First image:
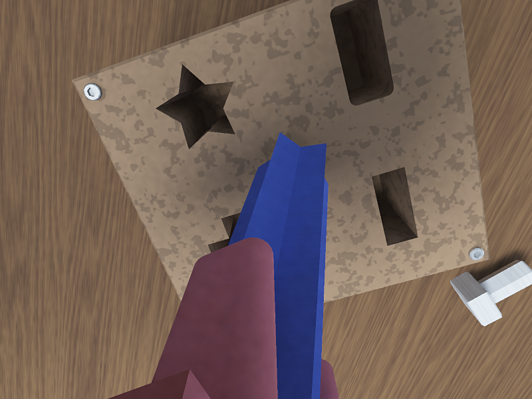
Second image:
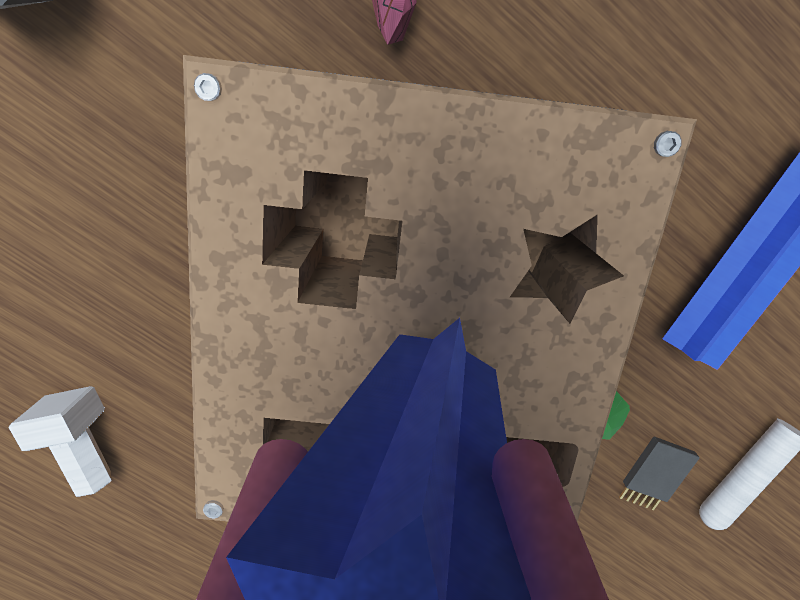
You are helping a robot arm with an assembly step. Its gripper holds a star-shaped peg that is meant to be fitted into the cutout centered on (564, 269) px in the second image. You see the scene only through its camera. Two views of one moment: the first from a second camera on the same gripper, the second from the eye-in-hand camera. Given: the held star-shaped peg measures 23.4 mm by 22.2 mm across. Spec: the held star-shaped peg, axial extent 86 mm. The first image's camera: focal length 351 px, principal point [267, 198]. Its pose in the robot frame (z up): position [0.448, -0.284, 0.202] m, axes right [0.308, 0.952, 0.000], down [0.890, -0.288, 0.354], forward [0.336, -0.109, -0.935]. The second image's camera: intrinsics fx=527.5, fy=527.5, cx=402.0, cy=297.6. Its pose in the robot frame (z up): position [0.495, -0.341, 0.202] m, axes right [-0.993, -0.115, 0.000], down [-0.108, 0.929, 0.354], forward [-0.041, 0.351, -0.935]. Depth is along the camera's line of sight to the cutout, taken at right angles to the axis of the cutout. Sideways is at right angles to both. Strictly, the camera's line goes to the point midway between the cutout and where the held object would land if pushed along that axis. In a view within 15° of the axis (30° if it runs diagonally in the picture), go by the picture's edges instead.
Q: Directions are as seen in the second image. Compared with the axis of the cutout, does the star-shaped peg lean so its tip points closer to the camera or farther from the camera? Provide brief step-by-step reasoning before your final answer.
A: Tip at [441, 366]
50 mm back along its center line: [418, 455]
If it were straight, that would be at [466, 534]
The difference has a component of 82.5 px closer to the camera
At about 5.97 px/mm, that's 82.5 / 5.97 = 13.8 mm
Its tail end leans asin(13.8 / 50) = 16° that way, so its tip points farther from the camera
So: farther

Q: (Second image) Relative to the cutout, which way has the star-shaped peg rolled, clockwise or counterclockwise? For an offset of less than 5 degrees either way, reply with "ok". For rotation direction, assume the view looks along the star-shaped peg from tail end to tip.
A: counterclockwise

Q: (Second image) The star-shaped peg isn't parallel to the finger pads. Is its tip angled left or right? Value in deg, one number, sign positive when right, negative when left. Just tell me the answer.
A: 8

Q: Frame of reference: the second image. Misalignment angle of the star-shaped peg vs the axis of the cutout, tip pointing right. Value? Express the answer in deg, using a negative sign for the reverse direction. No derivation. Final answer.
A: 1

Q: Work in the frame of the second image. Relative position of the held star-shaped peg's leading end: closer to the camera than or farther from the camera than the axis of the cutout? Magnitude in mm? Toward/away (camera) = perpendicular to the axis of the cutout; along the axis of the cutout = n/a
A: 6.6 mm farther

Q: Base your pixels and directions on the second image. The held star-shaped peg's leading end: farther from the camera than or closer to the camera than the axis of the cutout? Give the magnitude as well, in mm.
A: 6.6 mm farther

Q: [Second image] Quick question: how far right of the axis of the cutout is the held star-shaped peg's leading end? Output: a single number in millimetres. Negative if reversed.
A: -34.6

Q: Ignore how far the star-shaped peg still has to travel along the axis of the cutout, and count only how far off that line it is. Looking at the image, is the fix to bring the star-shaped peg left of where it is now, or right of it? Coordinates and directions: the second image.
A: The fix is to bring it right.
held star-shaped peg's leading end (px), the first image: [295, 165]
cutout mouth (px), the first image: [199, 108]
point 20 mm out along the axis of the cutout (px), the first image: [185, 117]
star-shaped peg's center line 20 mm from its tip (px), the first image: [288, 200]
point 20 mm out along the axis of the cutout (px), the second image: [594, 300]
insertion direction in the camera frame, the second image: [0.00, -0.35, 0.94]
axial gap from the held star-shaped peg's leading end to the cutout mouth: 7.5 mm
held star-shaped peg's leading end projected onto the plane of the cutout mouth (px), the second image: [439, 352]
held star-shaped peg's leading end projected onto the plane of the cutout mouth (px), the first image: [294, 159]
